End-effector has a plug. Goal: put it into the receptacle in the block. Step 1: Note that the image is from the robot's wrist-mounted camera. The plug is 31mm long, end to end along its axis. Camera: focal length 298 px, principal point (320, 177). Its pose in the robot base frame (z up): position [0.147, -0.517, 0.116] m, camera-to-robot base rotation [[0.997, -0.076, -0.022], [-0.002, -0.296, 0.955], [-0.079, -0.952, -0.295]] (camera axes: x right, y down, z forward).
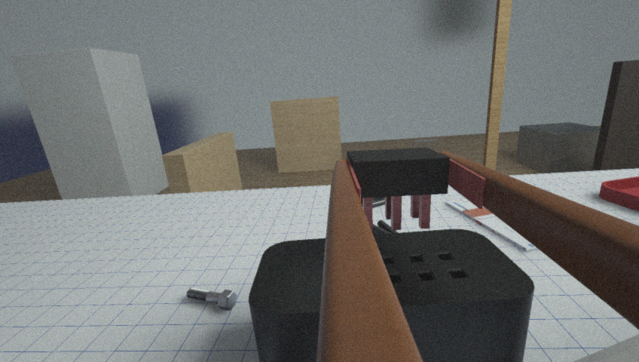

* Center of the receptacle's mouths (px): (420, 266)
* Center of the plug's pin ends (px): (392, 222)
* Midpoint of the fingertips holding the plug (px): (391, 166)
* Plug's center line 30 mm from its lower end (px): (393, 156)
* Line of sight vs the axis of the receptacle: 56°
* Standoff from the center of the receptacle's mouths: 10.5 mm
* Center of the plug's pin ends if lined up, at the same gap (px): (421, 242)
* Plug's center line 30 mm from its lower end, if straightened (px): (392, 157)
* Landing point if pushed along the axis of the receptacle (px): (392, 243)

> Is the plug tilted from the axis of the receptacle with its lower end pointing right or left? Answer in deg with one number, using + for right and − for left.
-1

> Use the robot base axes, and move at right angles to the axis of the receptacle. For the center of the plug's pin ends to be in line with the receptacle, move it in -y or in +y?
-y

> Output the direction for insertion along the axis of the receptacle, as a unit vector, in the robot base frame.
[0.00, 0.00, -1.00]

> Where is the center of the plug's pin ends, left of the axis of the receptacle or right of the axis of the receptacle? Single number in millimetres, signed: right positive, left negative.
-11.4

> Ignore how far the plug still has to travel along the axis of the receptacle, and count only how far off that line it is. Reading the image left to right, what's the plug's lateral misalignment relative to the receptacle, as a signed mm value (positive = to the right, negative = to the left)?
-11.4 mm

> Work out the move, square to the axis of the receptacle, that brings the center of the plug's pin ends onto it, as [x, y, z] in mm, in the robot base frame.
[6.7, -18.4, 0.0]

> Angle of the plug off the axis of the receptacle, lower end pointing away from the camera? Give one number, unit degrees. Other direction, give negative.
-4

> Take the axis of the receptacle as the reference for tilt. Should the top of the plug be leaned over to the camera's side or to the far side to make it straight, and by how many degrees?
To the camera's side, 4 degrees.

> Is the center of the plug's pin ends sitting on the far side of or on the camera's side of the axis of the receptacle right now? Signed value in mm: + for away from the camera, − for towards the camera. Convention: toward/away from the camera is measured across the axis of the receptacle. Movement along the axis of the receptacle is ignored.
15.9

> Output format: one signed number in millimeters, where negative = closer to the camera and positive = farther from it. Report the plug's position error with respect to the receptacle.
15.9

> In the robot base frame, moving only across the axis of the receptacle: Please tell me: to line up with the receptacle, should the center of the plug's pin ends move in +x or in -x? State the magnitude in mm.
+x, 6.7 mm
